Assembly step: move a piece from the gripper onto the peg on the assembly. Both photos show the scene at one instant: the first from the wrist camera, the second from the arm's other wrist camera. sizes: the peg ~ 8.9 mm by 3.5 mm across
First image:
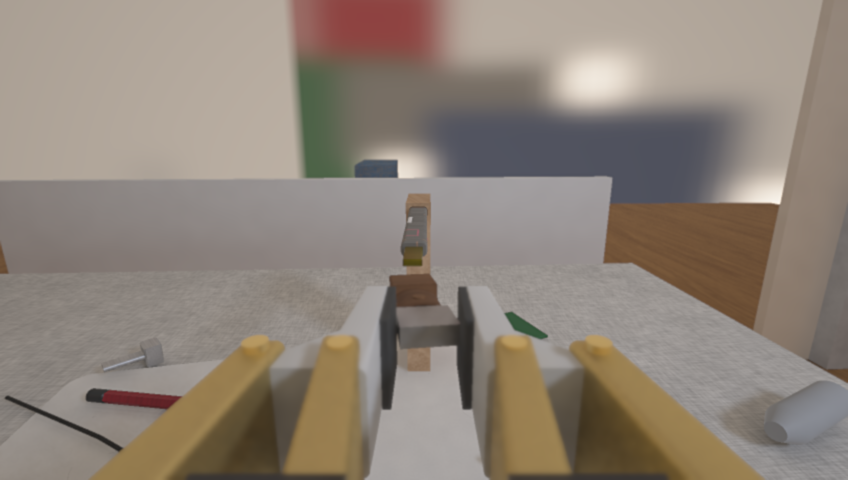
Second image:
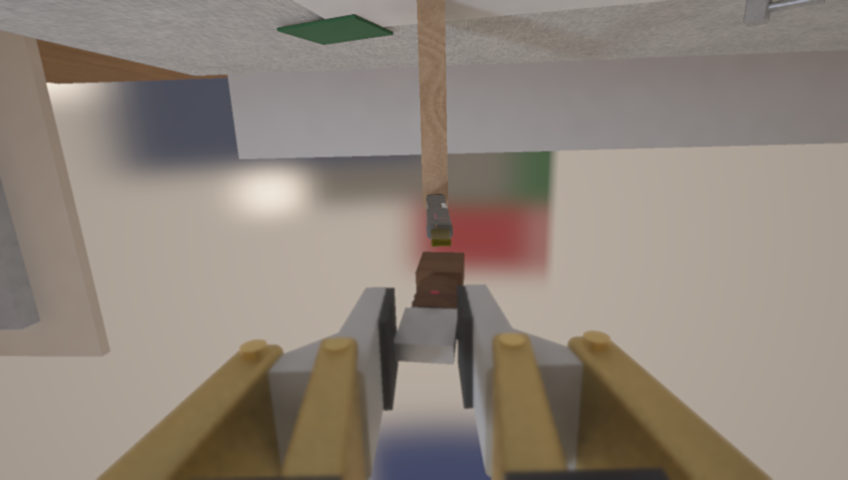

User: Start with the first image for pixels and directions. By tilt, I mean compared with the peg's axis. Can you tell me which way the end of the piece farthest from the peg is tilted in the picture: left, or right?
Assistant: Right

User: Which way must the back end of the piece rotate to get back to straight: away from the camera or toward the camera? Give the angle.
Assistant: Away from the camera, 9°

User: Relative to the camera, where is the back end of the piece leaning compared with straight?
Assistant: Toward the camera
